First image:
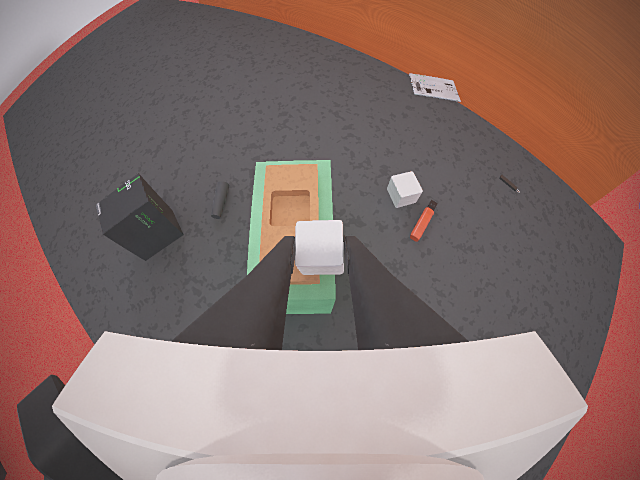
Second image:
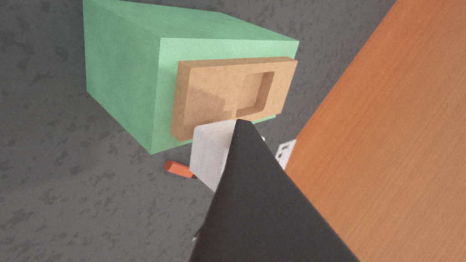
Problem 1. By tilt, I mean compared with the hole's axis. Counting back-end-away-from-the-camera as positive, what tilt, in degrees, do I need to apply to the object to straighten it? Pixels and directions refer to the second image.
5 degrees
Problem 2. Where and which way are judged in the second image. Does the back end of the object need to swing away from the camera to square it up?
Yes
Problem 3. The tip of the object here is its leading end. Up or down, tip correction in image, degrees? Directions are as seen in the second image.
Up 2°
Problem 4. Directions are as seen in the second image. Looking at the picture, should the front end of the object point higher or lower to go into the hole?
higher
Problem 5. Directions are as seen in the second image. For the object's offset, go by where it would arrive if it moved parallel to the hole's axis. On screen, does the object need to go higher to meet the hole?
Yes
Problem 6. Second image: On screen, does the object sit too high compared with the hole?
No
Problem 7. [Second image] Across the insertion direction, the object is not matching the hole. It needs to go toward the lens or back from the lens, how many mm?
Back from the lens, 19.9 mm.
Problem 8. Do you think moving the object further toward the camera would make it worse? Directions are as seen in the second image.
Yes
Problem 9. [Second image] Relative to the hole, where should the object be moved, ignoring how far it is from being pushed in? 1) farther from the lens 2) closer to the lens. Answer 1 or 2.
1
